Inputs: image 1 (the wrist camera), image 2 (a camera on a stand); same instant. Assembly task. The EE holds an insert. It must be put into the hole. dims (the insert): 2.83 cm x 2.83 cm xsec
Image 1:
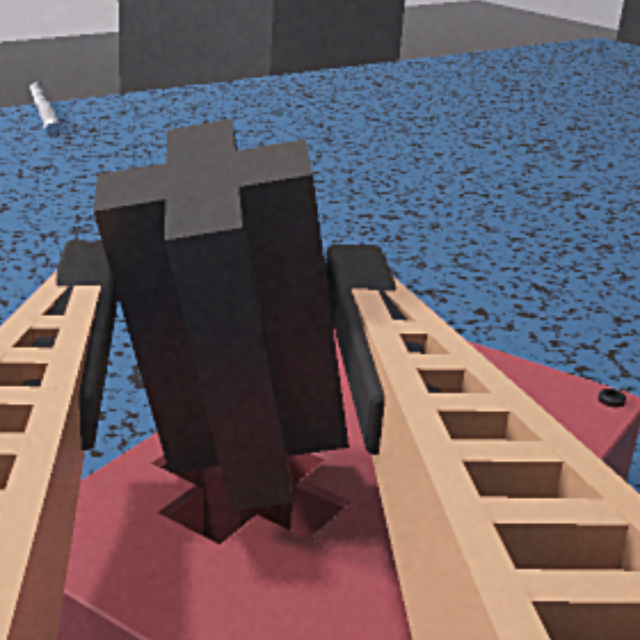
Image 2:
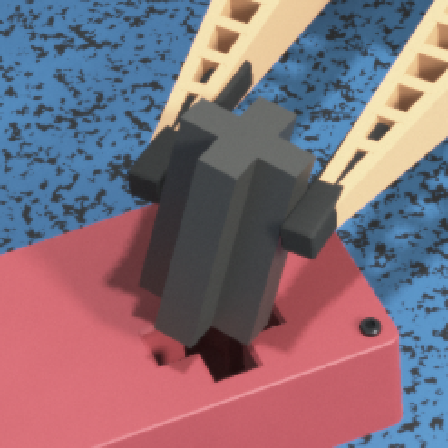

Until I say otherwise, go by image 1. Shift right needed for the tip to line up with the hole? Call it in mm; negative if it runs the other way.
-1
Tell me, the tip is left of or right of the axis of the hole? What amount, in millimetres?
right, 1 mm
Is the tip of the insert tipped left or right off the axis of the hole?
right
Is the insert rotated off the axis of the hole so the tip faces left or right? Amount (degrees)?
right, 10.6°
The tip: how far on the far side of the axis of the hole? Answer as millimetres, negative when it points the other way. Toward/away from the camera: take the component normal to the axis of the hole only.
+1
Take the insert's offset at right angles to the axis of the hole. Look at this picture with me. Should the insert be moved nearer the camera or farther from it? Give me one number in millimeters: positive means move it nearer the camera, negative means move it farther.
+1 mm
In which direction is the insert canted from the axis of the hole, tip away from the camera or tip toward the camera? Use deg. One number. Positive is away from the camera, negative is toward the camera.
+12.5
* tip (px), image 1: (256, 439)
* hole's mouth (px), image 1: (249, 482)
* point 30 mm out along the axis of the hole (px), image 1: (257, 315)
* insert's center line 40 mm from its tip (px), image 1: (213, 231)
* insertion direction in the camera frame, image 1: [-0.02, 0.90, 0.44]
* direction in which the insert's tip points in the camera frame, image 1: [0.18, 0.78, 0.60]
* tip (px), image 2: (202, 304)
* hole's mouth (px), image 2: (210, 326)
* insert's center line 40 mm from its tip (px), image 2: (239, 168)
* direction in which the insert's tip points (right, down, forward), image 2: [-0.16, 0.83, 0.54]
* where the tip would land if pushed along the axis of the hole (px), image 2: (205, 327)
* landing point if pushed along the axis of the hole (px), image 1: (254, 478)
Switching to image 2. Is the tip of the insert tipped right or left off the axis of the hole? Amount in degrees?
left, 16.0°
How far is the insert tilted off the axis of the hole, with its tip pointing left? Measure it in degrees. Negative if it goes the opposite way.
+16.0
